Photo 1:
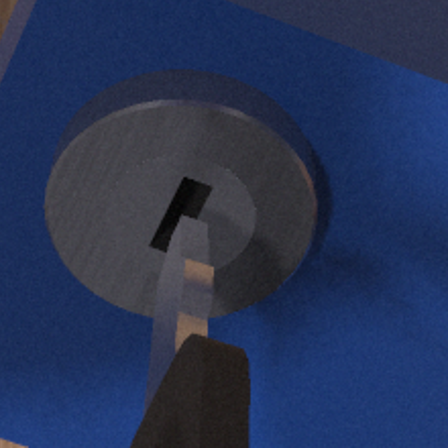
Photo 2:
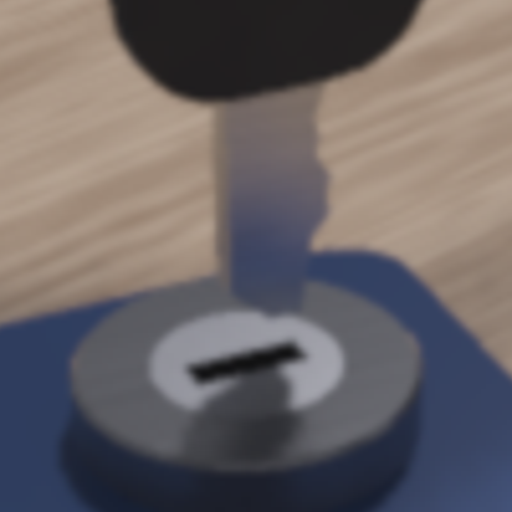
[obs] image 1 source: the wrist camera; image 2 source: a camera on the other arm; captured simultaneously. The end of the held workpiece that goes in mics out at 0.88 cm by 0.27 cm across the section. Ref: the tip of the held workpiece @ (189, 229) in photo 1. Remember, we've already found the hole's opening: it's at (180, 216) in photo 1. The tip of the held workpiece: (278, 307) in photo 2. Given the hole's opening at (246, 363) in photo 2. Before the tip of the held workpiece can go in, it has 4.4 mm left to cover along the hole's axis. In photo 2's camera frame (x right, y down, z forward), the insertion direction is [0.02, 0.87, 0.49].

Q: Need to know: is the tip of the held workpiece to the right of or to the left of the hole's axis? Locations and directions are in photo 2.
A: Right
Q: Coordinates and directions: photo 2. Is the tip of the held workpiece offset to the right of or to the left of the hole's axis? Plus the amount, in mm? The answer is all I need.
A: 2.5 mm right
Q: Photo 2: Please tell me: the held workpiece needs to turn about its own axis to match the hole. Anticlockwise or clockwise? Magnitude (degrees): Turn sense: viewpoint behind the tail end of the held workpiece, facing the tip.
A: 1 deg clockwise
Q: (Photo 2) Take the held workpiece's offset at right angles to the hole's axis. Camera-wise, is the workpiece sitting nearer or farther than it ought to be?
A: farther
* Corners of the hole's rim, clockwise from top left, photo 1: (183, 176), (213, 186), (177, 256), (148, 246)
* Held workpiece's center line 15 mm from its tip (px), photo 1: (179, 359)
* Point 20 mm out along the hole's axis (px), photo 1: (165, 386)
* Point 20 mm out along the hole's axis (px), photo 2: (240, 131)
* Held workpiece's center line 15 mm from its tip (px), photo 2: (275, 132)
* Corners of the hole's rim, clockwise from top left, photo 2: (182, 366), (294, 339), (310, 359), (197, 387)
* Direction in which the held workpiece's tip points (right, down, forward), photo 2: [0.02, 0.87, 0.49]
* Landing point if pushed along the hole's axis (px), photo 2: (279, 356)
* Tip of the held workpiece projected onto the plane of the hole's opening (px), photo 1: (192, 197)
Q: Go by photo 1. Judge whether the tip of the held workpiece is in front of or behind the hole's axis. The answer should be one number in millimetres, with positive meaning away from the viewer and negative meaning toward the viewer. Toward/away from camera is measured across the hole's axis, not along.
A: -2.5
